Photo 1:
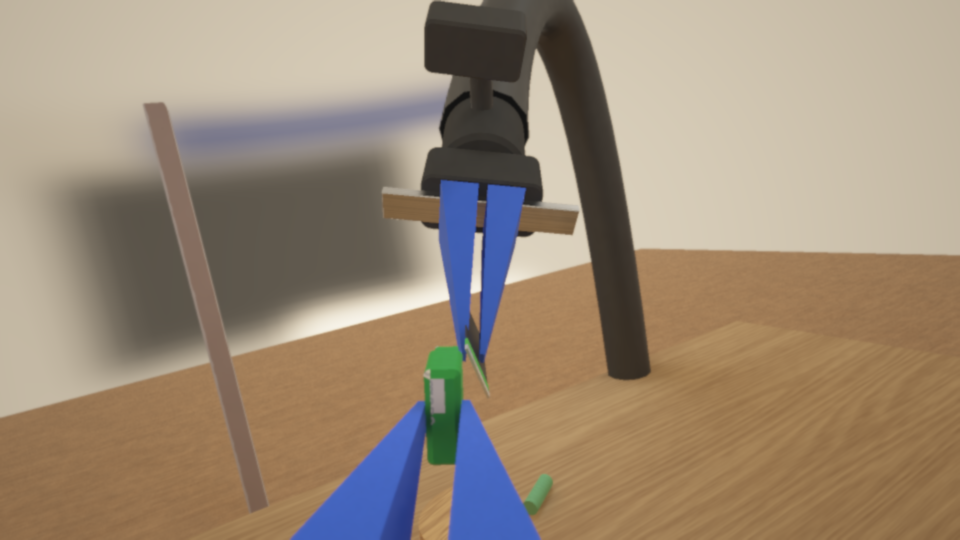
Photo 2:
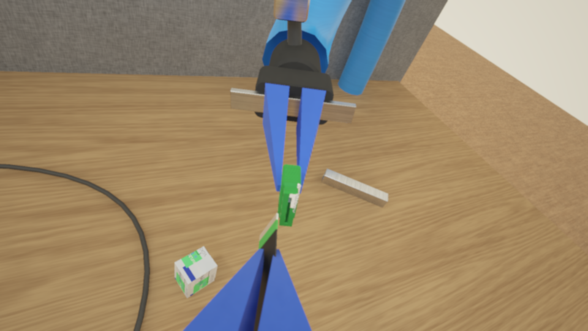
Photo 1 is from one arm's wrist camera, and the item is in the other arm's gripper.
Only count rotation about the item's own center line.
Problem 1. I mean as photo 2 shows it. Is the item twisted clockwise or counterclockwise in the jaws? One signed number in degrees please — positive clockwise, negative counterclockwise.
27.8

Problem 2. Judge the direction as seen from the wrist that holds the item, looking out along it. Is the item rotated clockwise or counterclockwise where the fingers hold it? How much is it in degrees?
clockwise, 27.8 deg

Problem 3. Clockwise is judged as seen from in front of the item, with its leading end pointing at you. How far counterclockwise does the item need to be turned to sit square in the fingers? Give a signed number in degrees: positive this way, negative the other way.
-27.8

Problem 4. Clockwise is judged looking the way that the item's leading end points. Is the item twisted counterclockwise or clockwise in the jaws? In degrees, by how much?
clockwise, 27.8 deg
